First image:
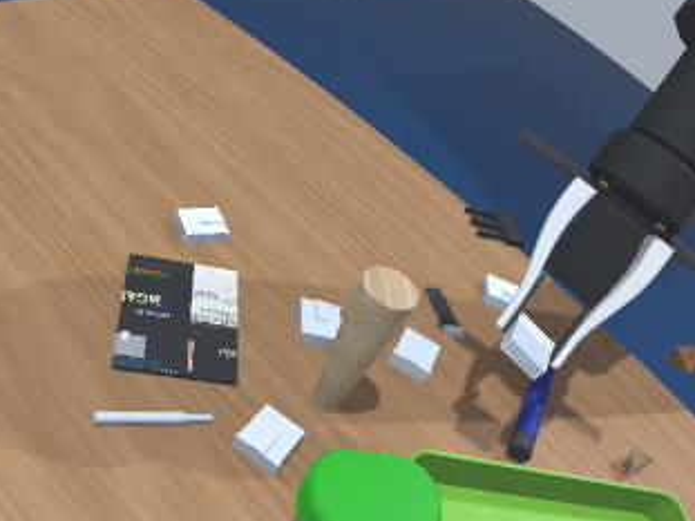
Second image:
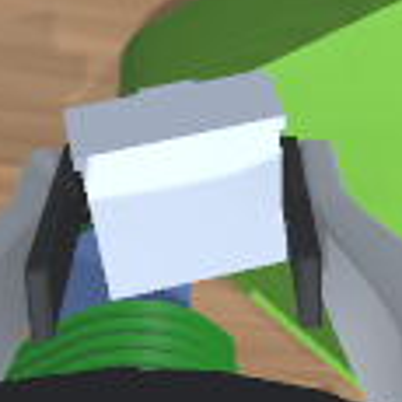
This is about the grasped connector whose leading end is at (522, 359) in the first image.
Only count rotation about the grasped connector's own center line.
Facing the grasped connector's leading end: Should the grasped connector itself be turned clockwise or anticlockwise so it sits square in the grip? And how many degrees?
anticlockwise, 11.1 degrees
